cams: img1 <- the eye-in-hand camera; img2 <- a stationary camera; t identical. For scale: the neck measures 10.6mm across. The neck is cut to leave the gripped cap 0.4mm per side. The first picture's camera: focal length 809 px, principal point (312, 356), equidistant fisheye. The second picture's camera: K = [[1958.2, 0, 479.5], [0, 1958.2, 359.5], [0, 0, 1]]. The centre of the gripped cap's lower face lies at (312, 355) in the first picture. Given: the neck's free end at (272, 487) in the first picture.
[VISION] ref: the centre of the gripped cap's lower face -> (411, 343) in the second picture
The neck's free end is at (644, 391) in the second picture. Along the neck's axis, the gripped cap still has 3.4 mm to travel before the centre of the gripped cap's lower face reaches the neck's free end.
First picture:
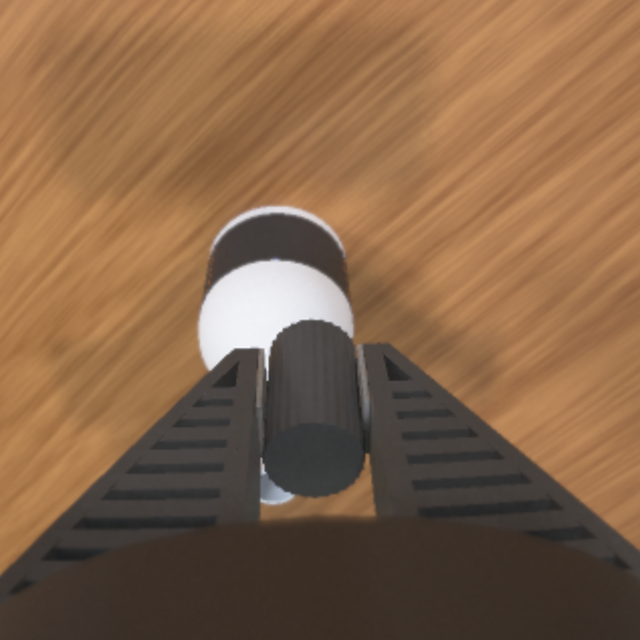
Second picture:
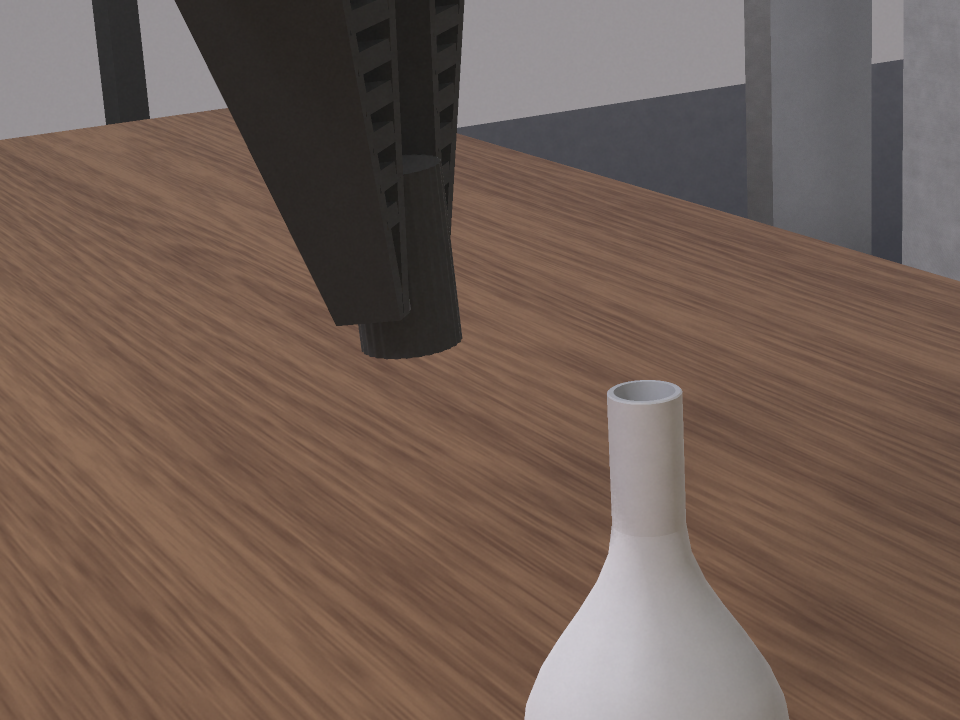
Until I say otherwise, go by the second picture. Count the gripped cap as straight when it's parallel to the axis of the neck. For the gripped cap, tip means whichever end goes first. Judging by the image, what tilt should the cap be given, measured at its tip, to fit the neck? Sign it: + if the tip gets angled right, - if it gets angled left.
-3°

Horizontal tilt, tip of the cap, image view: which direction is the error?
Right

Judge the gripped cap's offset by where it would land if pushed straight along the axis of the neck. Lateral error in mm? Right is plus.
-33 mm

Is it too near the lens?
No
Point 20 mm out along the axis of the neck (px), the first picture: (271, 564)
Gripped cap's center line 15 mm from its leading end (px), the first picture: (313, 410)
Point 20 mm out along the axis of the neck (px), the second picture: (639, 252)
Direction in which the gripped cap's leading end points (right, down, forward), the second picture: [0.11, 0.95, 0.29]
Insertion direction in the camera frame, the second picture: [0.06, 0.95, 0.29]
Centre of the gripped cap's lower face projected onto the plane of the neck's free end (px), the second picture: (413, 365)
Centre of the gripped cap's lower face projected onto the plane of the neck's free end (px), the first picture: (312, 343)
